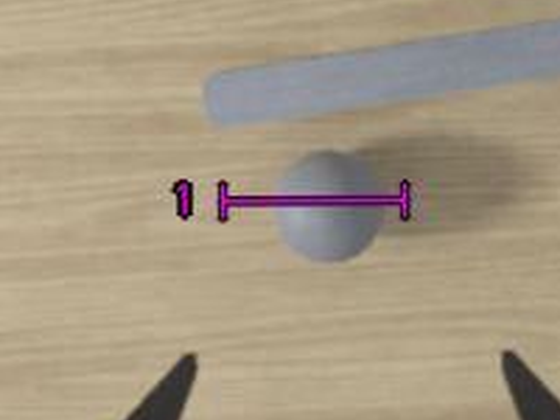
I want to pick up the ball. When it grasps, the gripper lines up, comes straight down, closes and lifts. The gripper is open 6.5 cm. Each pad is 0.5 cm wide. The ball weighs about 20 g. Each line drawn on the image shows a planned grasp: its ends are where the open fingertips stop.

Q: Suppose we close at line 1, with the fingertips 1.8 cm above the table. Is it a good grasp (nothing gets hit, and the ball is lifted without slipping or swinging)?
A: Yes
